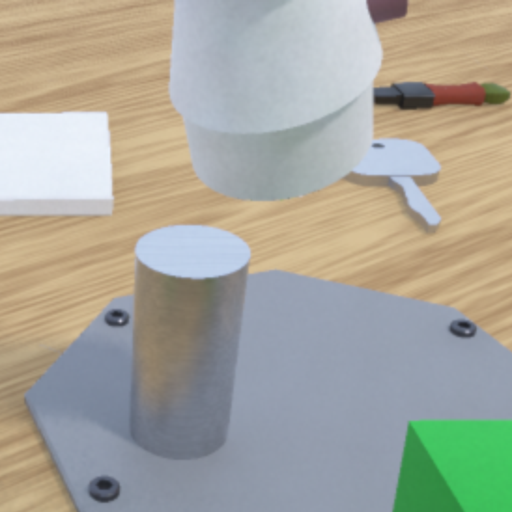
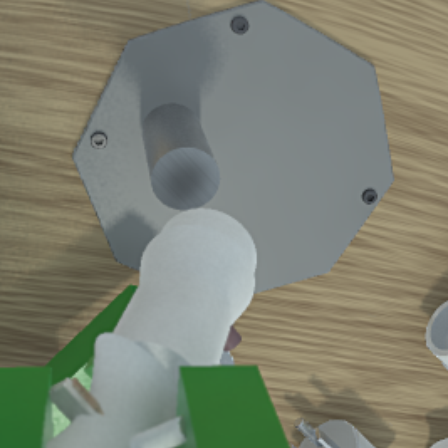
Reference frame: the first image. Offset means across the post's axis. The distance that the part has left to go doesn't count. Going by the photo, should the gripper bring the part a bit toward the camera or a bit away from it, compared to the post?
A bit away from the camera, 4 mm.

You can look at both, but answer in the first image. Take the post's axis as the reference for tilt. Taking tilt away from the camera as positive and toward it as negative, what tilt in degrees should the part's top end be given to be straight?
+16°

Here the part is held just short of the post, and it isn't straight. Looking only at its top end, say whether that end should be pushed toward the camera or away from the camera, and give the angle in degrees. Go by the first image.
Away from the camera, 16°

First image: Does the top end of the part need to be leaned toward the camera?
No

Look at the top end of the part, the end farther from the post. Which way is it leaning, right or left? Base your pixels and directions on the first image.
Left

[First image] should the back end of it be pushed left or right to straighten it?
right

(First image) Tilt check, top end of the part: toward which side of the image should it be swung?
Right

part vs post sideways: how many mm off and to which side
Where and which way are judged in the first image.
11 mm, right
